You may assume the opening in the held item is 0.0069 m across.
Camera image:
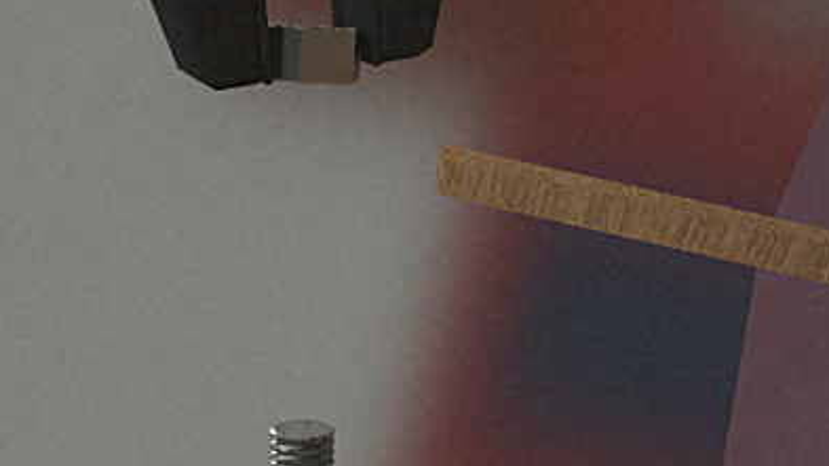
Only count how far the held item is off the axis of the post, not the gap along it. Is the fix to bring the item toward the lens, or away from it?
Toward the lens, 22.4 mm.
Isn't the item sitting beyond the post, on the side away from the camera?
Yes
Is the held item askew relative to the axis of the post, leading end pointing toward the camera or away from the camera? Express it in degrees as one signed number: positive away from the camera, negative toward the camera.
0
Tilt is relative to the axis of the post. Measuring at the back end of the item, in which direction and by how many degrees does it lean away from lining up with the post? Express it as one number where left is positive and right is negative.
-2°
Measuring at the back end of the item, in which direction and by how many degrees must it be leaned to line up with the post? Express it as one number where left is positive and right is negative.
+2°
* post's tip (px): (302, 428)
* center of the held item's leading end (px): (307, 81)
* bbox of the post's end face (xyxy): [270, 419, 334, 437]
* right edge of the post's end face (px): (334, 428)
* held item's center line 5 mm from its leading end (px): (310, 28)
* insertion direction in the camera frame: [0.00, 0.95, 0.32]
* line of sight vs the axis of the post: 73 degrees
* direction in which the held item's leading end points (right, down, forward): [-0.04, 0.95, 0.32]
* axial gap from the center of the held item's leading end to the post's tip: 29.0 mm
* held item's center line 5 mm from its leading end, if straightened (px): (308, 28)
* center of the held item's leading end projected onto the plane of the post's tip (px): (306, 366)
